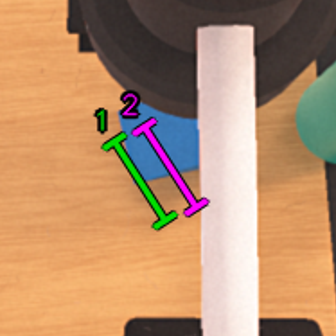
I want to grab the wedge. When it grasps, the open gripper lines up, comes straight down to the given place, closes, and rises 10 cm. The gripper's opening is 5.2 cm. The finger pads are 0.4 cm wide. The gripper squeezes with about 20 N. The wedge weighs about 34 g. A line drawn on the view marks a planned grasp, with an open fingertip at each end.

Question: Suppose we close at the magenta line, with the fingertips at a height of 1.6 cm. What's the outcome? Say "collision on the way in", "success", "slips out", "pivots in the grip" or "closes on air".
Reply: collision on the way in
